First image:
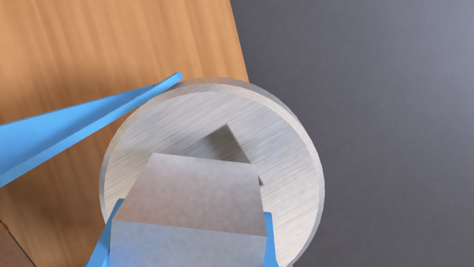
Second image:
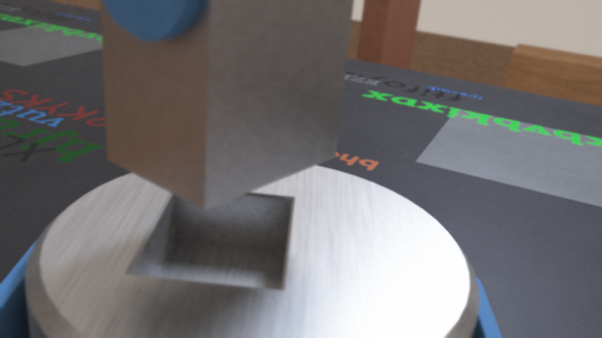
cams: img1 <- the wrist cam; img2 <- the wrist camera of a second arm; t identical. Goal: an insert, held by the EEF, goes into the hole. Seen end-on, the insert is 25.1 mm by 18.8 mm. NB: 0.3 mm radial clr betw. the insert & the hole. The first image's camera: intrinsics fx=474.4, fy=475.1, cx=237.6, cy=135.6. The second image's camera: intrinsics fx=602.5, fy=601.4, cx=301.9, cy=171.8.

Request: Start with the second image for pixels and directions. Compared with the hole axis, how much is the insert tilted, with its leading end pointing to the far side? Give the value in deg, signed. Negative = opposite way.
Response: -0.7
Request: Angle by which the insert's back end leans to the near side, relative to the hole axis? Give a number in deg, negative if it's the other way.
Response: -0.7
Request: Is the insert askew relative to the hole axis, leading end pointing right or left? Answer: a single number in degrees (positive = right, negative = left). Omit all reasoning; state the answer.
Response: 0.4
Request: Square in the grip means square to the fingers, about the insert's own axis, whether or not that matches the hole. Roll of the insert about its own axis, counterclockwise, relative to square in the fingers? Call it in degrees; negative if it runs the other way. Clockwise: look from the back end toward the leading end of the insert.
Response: -1.2
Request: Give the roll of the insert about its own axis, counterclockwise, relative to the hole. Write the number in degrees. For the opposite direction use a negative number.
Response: -37.2
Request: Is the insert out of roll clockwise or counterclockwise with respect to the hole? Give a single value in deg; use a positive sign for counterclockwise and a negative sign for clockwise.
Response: -37.2
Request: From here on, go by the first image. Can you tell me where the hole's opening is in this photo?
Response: (203, 178)
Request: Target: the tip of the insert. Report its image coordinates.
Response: (200, 194)
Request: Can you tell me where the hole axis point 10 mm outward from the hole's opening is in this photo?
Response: (200, 192)
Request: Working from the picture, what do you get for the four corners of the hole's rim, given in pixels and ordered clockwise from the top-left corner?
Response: (144, 172), (226, 125), (262, 185), (182, 229)
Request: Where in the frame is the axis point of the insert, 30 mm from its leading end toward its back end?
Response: (189, 252)
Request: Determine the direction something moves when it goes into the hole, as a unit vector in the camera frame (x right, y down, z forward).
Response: [0.00, -0.25, 0.97]
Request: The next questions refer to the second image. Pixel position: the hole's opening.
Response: (221, 230)
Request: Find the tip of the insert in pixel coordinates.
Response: (226, 158)
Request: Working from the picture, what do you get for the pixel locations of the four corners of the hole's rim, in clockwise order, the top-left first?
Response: (175, 185), (292, 197), (281, 288), (128, 272)
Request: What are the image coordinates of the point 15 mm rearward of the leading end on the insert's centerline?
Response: (231, 50)
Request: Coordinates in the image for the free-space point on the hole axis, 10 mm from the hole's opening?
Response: (224, 167)
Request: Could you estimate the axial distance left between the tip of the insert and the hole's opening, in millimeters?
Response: 11.4 mm
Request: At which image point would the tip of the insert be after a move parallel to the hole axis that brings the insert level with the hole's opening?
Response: (223, 230)
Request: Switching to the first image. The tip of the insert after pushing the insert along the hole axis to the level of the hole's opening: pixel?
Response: (204, 179)
